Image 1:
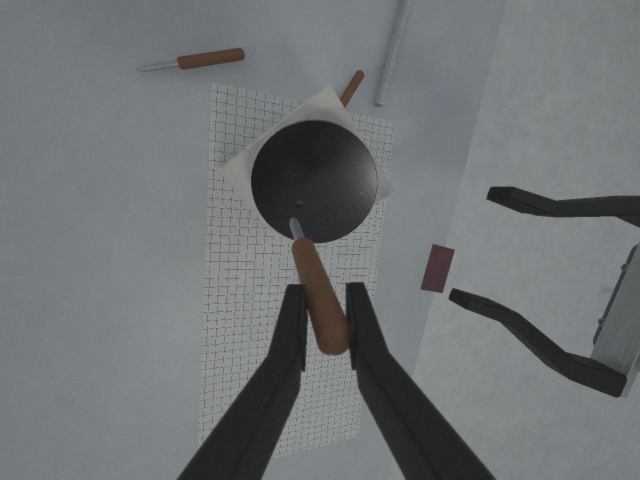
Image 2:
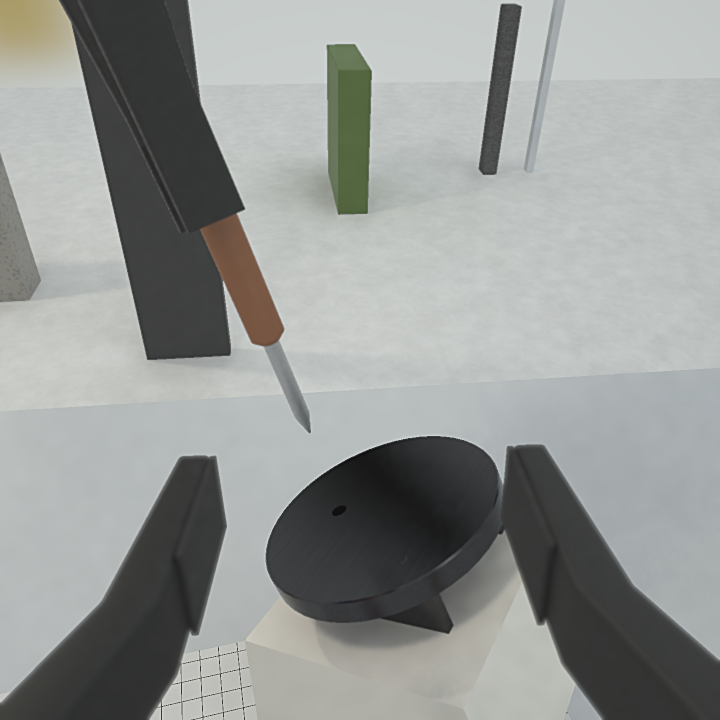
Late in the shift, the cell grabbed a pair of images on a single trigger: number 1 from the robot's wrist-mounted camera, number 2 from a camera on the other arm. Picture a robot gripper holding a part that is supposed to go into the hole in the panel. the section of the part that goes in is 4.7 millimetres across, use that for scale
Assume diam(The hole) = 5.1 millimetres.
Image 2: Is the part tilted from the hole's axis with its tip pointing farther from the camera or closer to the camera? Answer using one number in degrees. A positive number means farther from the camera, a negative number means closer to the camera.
12
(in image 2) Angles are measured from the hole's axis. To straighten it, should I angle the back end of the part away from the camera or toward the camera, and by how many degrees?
Away from the camera, 12 degrees
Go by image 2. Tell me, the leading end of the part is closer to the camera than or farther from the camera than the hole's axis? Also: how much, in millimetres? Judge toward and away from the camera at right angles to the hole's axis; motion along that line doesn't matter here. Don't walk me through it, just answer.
Farther, 2.4 mm
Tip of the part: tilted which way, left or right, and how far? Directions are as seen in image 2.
2° to the left
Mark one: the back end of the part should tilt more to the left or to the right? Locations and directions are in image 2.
left
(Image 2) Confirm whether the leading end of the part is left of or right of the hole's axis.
Right
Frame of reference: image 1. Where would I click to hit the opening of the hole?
[299, 204]
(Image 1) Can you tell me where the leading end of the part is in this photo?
[292, 217]
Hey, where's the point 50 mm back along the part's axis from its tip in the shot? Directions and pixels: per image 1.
[309, 265]
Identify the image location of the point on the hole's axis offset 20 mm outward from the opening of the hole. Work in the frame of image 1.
[297, 217]
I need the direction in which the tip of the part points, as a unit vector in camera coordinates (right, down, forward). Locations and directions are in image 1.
[-0.21, -0.42, 0.88]
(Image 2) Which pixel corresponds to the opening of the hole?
[339, 510]
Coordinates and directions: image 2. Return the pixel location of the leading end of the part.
[309, 432]
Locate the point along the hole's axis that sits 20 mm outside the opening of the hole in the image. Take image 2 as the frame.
[313, 458]
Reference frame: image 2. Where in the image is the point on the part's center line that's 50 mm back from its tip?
[247, 288]
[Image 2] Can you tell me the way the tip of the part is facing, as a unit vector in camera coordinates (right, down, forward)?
[0.29, 0.81, 0.51]
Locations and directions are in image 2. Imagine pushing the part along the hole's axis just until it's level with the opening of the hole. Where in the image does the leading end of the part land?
[344, 503]
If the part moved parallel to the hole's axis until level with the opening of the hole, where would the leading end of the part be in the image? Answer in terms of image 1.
[295, 200]
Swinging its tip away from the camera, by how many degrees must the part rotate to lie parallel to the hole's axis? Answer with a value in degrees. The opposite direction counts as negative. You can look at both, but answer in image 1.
-4
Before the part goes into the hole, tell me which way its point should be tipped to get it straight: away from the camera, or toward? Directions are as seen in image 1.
Toward
